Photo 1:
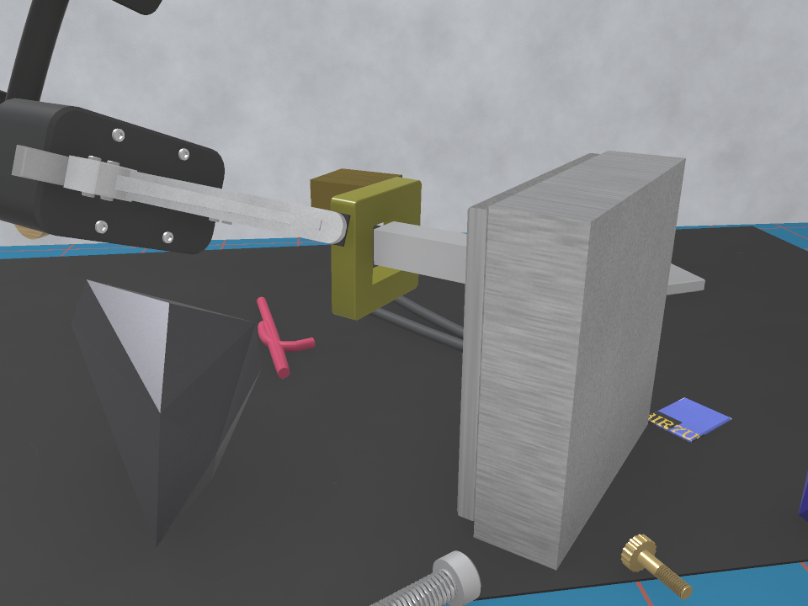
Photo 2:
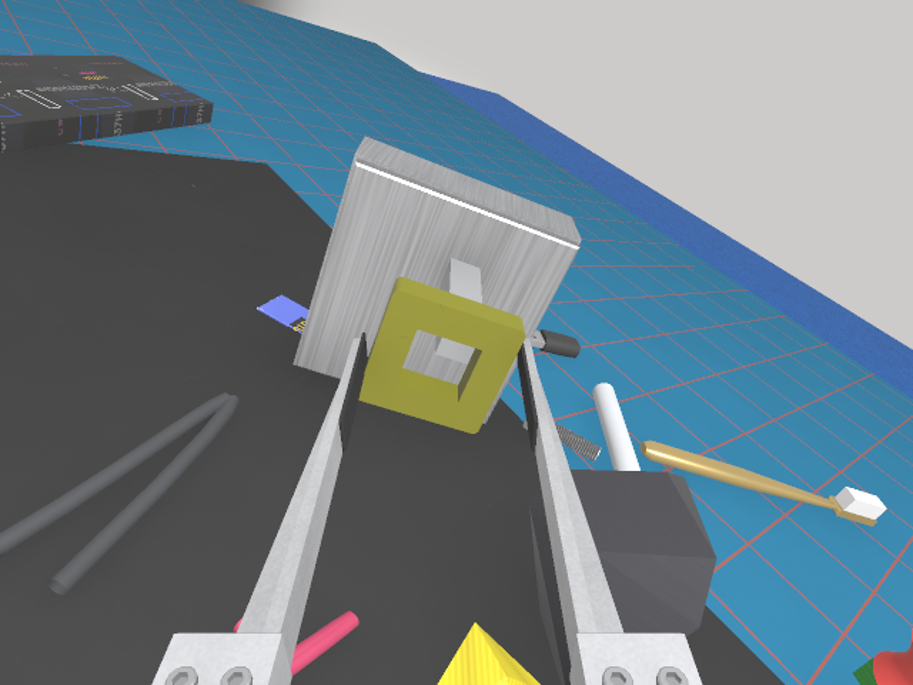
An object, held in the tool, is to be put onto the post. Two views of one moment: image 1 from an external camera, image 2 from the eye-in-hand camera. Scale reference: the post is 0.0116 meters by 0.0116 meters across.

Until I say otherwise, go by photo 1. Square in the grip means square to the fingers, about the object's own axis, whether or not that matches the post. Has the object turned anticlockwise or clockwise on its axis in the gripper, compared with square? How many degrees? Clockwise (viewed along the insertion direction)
clockwise, 21°
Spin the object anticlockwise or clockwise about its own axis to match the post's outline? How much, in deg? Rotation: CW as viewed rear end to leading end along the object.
clockwise, 1°
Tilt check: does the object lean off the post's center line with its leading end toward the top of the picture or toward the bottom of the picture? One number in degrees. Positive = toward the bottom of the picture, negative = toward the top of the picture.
1
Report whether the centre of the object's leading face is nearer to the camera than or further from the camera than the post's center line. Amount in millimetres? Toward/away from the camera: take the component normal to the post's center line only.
further, 6.1 mm
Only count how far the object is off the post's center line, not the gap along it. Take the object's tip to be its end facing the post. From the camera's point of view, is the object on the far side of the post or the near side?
The far side
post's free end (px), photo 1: (383, 242)
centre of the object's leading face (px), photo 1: (389, 248)
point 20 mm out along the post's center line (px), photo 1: (334, 233)
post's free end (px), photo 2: (459, 344)
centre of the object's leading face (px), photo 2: (439, 350)
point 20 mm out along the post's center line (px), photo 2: (459, 383)
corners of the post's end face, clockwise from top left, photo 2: (448, 323), (484, 335), (469, 365), (435, 353)
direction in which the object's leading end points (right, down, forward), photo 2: [0.00, -0.51, 0.86]
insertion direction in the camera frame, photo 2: [0.01, -0.53, 0.85]
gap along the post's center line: 1.2 mm
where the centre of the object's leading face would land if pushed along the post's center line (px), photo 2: (439, 348)
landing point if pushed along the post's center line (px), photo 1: (392, 249)
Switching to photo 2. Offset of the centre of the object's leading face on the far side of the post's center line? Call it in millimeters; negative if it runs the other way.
1.6
